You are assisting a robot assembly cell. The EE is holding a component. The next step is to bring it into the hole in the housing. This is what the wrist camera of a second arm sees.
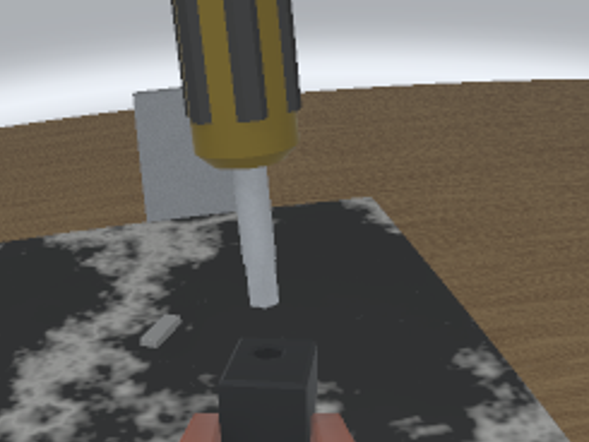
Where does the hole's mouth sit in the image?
(267, 351)

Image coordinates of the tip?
(264, 302)

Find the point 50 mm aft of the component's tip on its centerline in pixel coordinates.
(238, 71)

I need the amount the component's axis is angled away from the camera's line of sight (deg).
67°

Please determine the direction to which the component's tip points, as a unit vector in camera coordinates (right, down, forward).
[0.10, 0.89, 0.43]

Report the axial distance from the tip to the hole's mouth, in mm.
10.8 mm

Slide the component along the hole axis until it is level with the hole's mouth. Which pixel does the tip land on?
(265, 348)

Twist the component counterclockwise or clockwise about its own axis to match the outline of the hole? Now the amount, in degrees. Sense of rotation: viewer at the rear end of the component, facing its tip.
Hard to tell from this view: somewhere between 32° clockwise and 3° counterclockwise. I'd look again from closer, or from another side.

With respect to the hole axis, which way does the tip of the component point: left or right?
right

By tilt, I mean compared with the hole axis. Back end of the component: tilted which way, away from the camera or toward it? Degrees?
Toward the camera, 4°
